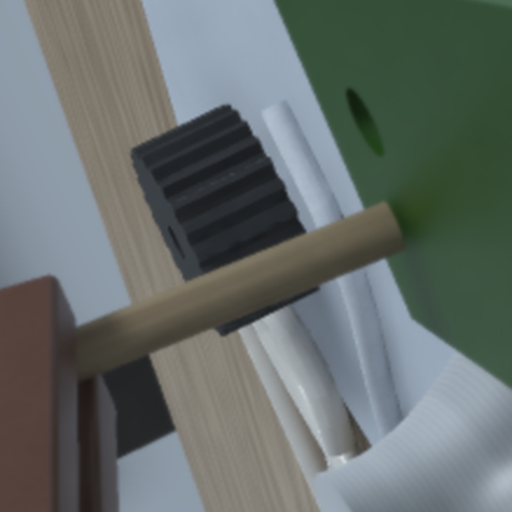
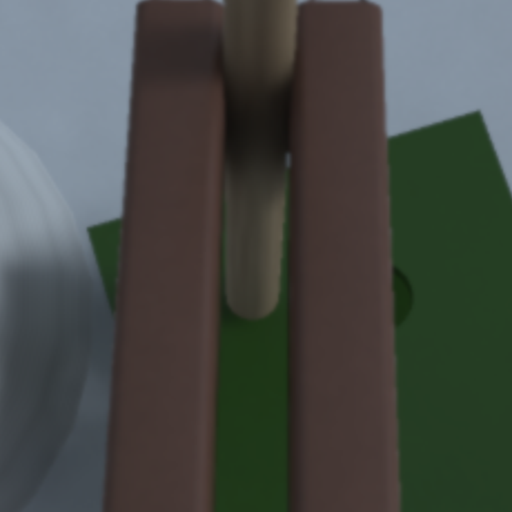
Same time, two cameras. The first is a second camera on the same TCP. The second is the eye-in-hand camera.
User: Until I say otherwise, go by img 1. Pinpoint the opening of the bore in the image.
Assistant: (364, 122)
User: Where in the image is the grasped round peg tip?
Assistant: (394, 226)
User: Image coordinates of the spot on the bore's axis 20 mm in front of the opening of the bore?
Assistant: (148, 227)
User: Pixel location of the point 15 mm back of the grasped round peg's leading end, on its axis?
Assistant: (231, 292)
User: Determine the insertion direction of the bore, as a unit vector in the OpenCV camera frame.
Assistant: [0.90, -0.43, 0.04]
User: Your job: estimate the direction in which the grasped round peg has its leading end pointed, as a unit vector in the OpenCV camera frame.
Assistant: [0.92, -0.38, -0.05]
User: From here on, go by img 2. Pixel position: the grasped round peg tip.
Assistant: (252, 294)
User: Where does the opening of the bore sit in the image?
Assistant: (376, 296)
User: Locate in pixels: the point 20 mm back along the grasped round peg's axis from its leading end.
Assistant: (254, 203)
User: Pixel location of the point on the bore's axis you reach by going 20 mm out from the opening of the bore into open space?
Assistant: (394, 231)
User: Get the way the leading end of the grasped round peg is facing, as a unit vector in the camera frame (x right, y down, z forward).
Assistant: [-0.01, 0.41, 0.91]
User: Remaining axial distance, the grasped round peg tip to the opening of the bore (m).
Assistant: 0.0004 m
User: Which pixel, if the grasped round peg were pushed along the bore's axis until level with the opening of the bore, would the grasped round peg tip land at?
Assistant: (252, 295)
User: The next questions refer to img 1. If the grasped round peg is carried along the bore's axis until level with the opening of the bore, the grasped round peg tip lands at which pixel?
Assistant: (398, 224)
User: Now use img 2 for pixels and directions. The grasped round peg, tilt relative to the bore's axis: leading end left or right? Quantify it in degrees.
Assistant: 0°
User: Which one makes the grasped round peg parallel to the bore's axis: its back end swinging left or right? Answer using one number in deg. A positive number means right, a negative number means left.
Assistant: 0
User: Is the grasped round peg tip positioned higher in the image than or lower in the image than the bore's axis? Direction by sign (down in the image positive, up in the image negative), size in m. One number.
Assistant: -0.0001
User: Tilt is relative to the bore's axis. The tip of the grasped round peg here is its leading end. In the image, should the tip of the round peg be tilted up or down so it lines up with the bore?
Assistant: up
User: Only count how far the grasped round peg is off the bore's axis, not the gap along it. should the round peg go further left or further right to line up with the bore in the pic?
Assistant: further right
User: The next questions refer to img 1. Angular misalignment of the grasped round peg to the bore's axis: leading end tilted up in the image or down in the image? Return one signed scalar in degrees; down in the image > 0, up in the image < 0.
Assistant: 4
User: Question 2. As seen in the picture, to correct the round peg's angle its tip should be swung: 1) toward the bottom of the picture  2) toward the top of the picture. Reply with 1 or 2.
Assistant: 2
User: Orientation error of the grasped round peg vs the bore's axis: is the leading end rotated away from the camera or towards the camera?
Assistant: towards
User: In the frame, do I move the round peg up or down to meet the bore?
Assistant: up
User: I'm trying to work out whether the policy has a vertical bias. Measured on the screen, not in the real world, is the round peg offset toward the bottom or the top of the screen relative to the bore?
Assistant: Bottom
